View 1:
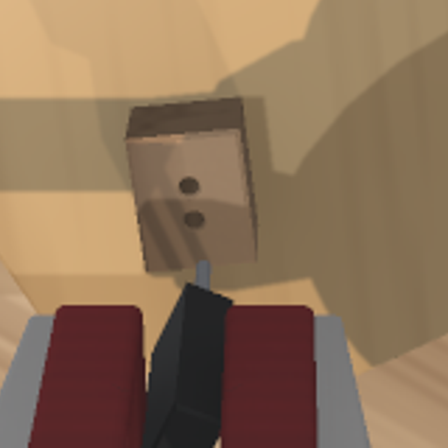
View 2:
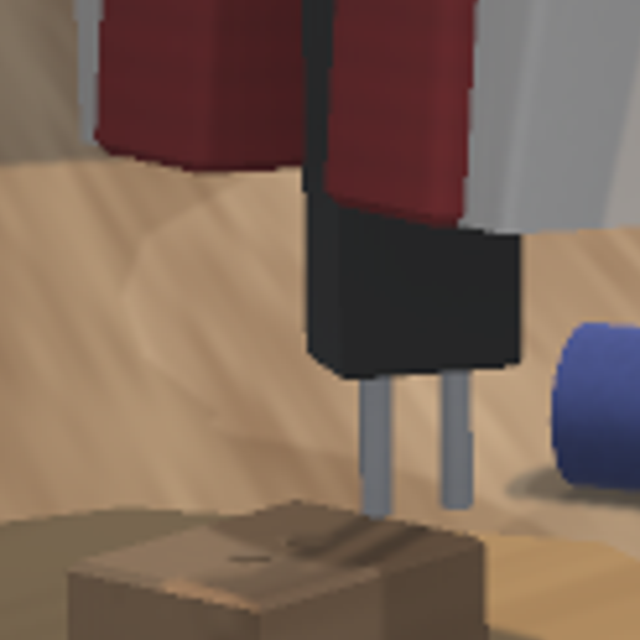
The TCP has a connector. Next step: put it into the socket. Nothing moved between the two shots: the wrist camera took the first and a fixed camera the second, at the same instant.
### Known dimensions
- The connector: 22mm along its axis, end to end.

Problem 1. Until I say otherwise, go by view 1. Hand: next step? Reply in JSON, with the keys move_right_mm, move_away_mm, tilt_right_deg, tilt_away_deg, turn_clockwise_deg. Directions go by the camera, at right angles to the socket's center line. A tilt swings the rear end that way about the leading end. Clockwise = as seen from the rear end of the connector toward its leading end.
{"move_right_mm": -1.1, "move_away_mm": -8.0, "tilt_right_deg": 0, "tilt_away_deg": 0, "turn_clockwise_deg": -30}
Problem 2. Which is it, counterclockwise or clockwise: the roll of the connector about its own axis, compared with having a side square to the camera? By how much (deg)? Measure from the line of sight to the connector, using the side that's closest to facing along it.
clockwise, 19°
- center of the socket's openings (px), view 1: (191, 204)
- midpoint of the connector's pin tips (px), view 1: (196, 281)
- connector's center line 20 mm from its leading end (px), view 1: (182, 432)
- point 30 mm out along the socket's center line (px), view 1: (167, 433)
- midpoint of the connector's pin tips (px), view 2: (417, 509)
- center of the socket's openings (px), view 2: (278, 548)
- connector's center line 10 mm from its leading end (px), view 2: (413, 277)
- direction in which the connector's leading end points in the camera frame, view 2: [-0.03, 0.96, 0.29]
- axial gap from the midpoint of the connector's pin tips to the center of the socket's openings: 0.2 mm
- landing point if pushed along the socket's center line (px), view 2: (417, 512)
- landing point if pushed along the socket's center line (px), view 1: (196, 280)
